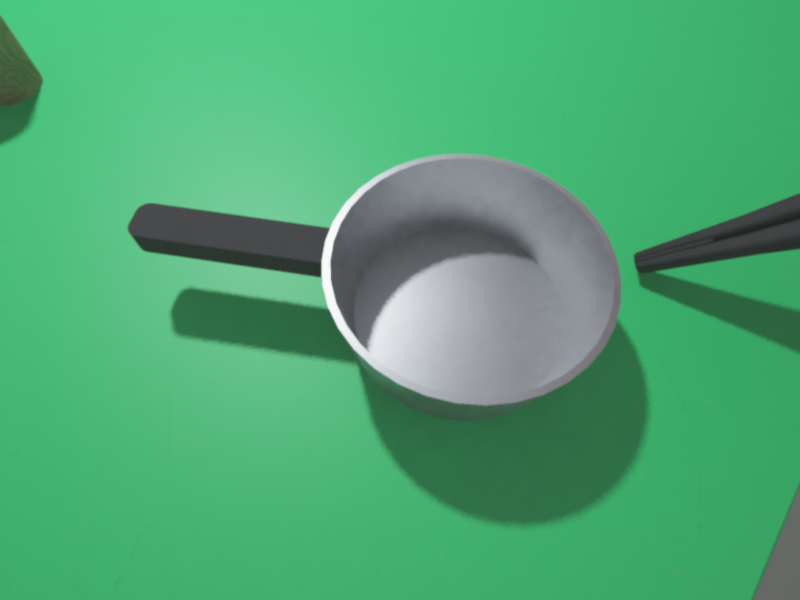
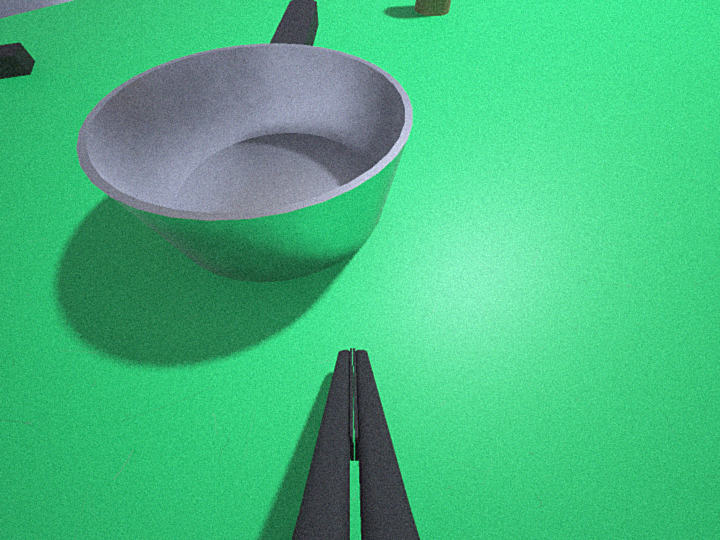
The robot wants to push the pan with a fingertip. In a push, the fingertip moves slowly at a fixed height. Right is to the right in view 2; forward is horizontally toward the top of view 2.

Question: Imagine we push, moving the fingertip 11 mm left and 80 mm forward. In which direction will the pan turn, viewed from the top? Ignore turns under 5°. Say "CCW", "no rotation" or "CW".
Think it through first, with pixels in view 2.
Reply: The push goes from (352, 356) to (335, 212).
In view 2, it goes mostly up.
The center of mass is at (276, 160). Projected to the push's height, it's at (280, 177).
The push's line passes right of the center of mass.
Pushing up, right of the center of mass, turns it counterclockwise.
Answer: CCW
